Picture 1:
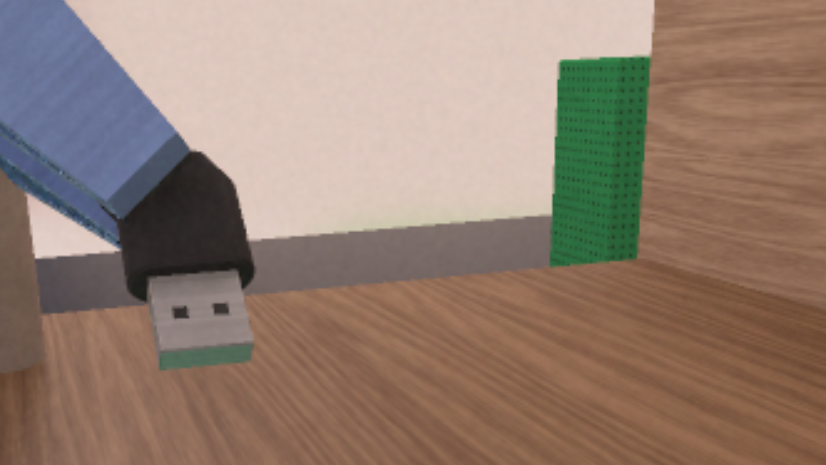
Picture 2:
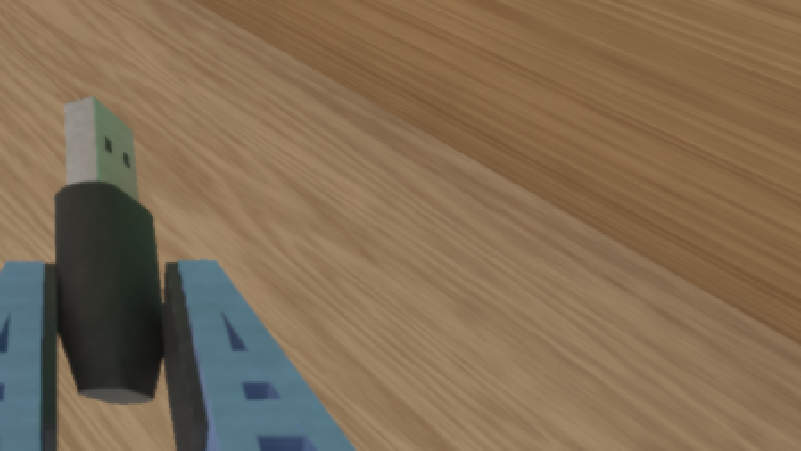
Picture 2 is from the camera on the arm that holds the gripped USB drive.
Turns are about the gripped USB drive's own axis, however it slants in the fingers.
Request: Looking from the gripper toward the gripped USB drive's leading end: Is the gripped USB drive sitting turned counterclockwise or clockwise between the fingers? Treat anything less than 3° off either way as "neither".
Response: Counterclockwise

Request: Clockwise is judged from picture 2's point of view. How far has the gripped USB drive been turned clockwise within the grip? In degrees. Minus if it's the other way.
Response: -29
